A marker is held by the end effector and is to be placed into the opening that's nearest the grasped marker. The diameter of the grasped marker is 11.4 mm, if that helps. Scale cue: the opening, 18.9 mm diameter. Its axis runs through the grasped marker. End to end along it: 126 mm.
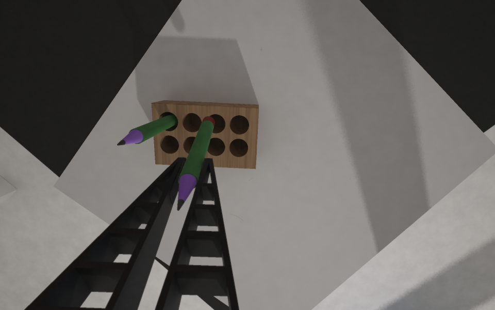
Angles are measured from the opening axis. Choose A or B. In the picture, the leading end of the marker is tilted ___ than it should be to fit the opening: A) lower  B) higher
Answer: B
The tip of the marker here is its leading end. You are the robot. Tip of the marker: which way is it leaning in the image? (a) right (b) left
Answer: b
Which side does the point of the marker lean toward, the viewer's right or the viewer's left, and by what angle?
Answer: The viewer's left, 3°
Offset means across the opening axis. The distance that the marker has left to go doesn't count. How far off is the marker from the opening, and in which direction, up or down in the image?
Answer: 4.0 mm up
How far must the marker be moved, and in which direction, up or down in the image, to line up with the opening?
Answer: 4.0 mm down
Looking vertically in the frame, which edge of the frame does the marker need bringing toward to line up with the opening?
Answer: The bottom edge
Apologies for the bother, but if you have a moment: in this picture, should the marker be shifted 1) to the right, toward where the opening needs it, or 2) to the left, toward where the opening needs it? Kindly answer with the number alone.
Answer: 1
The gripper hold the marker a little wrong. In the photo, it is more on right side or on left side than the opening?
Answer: Left side
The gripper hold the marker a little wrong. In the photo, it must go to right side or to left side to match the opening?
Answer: Right side
